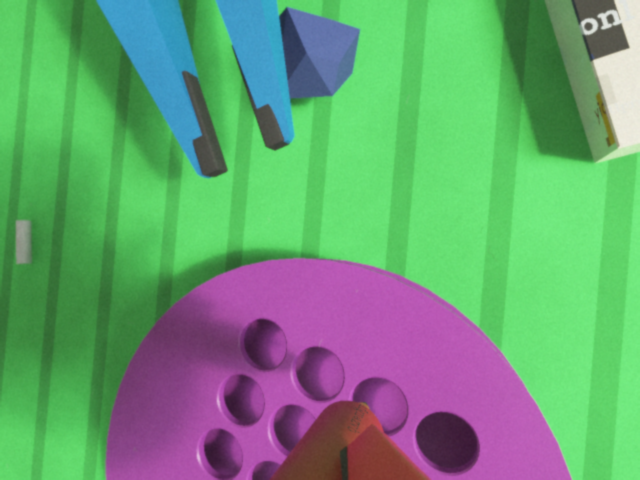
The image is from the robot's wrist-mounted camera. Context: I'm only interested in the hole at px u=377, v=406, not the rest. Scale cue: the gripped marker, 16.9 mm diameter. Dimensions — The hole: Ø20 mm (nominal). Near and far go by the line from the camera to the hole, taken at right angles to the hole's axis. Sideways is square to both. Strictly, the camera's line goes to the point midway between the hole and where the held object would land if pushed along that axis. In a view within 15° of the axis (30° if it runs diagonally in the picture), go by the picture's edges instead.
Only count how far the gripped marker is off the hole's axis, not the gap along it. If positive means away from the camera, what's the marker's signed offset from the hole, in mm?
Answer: -8 mm
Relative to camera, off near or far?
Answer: Near
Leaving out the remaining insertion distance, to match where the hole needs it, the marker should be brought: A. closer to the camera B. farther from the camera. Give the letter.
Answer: B
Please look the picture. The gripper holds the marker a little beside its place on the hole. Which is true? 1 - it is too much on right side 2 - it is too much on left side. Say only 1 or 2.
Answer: 2
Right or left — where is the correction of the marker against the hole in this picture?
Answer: Right
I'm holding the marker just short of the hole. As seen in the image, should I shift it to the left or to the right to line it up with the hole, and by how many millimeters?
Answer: To the right, 4 mm
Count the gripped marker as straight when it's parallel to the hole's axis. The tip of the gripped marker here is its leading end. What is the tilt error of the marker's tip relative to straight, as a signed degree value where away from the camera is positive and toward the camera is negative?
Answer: +3°
